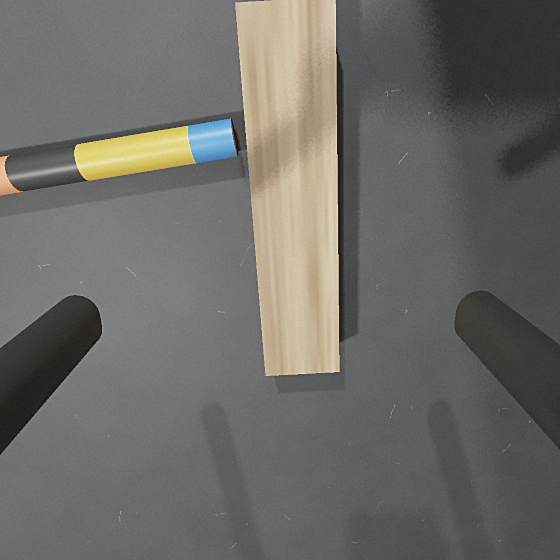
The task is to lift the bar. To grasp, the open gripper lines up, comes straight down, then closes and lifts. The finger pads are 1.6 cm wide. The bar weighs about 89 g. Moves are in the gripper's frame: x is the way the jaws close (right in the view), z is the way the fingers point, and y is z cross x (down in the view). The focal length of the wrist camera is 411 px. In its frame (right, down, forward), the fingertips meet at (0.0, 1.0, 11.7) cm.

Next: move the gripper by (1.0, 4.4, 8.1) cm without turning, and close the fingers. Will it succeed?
Yes.

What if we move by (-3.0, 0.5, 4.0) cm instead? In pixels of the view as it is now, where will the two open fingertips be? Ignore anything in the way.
(69, 287) and (331, 284)
